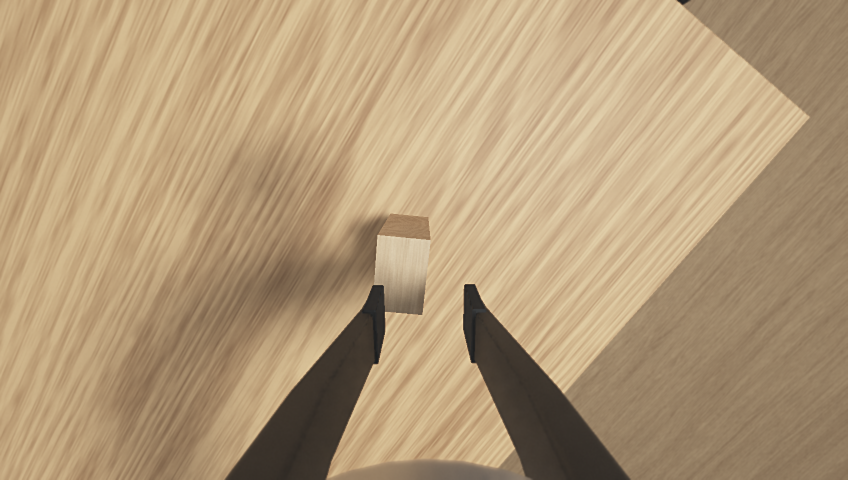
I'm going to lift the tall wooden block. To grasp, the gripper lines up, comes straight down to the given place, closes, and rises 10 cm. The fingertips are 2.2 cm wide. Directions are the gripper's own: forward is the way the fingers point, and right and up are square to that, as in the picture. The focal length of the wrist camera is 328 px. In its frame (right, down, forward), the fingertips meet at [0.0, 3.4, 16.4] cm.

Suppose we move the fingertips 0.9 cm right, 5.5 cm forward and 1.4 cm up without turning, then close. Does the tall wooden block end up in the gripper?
No.
